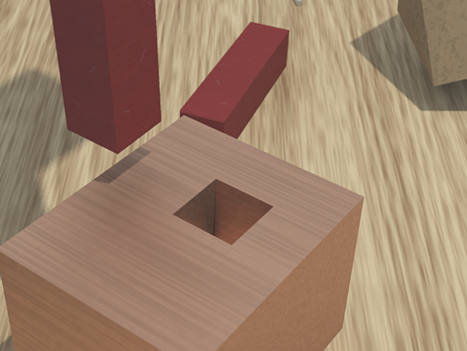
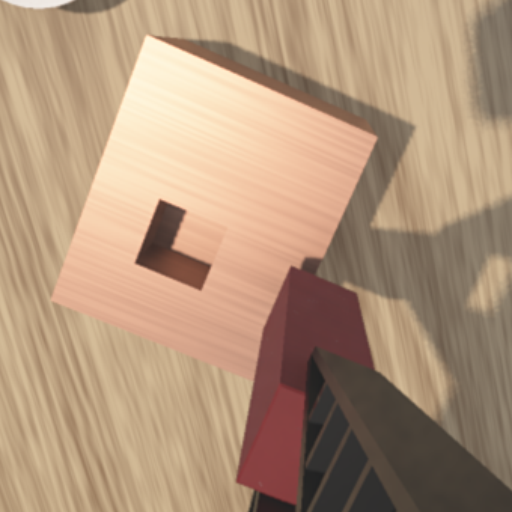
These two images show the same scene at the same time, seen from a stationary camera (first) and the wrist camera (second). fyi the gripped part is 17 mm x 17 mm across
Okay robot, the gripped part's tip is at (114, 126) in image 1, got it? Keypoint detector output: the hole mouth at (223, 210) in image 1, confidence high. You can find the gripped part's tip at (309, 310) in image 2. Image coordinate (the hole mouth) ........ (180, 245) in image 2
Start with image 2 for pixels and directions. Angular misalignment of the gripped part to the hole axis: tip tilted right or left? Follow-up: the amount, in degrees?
0.1° left
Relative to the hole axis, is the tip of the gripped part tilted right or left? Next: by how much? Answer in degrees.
0.1° left
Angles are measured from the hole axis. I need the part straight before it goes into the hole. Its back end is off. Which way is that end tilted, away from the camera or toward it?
Toward the camera.
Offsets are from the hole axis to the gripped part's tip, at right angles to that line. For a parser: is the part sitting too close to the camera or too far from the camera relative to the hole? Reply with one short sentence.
It is too far from the camera.
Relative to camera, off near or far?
Far
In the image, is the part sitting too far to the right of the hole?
Yes
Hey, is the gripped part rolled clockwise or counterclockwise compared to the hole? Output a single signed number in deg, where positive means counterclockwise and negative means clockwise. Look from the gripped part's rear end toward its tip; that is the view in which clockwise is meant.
0.2
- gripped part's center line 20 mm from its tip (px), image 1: (108, 60)
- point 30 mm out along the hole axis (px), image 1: (227, 109)
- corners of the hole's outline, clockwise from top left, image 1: (172, 214), (216, 178), (273, 206), (231, 245)
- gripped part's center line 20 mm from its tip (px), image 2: (310, 338)
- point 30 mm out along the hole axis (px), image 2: (155, 280)
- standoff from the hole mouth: 10 mm
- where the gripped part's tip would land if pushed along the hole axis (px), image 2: (310, 296)
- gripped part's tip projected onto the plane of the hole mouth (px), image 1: (116, 158)
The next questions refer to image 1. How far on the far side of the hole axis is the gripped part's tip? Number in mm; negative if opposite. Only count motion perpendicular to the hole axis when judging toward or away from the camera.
22
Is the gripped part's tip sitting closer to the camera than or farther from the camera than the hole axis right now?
farther
